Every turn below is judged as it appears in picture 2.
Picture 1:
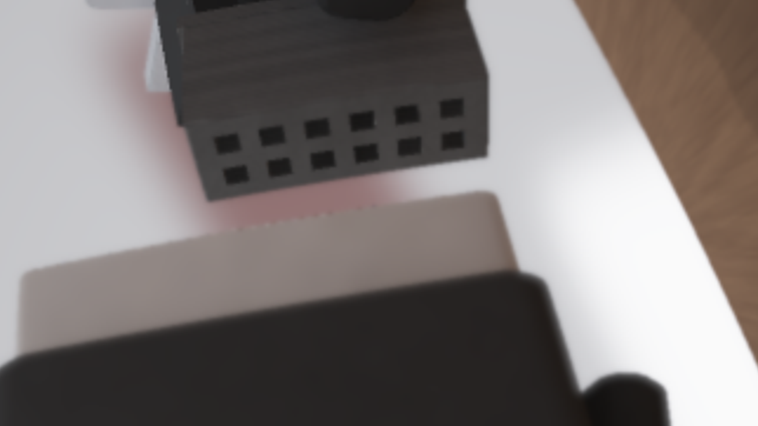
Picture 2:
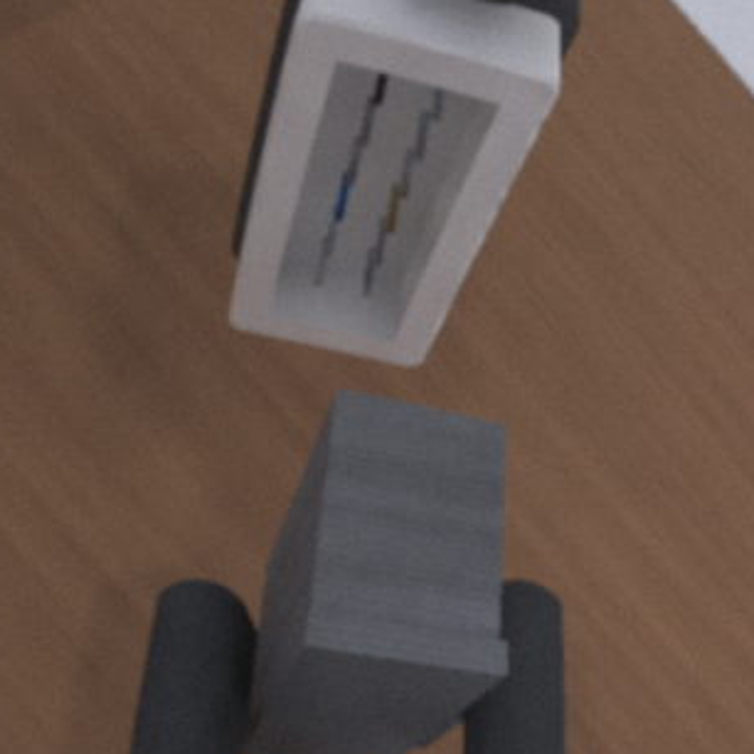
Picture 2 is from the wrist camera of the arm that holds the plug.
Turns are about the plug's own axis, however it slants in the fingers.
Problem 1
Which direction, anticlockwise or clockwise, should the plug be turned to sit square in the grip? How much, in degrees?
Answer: Anticlockwise, 21 deg
